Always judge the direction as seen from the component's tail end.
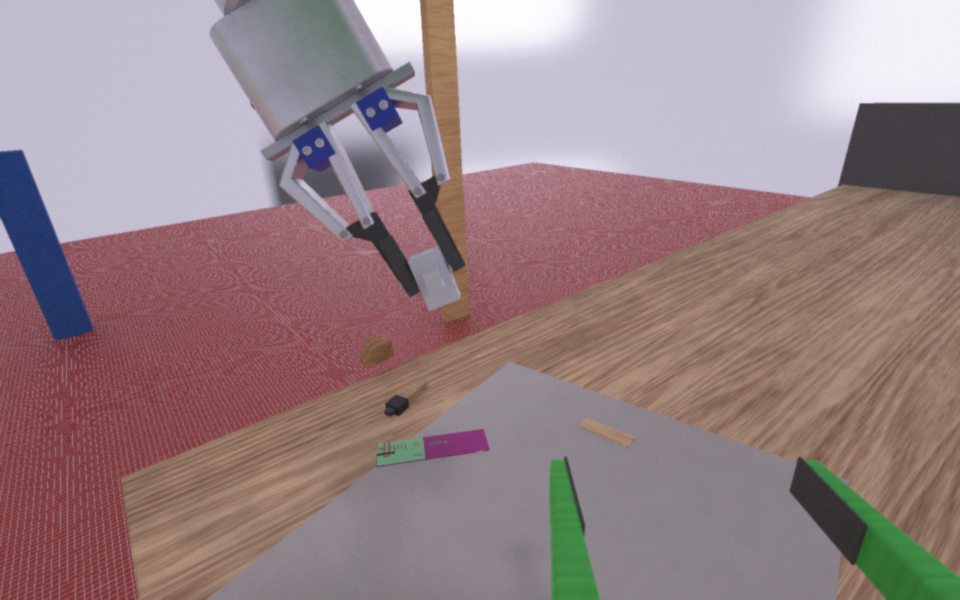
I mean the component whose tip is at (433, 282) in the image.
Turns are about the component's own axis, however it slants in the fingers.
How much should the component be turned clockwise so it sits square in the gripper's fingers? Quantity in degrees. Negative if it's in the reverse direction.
+8
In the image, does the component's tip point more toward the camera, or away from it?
toward
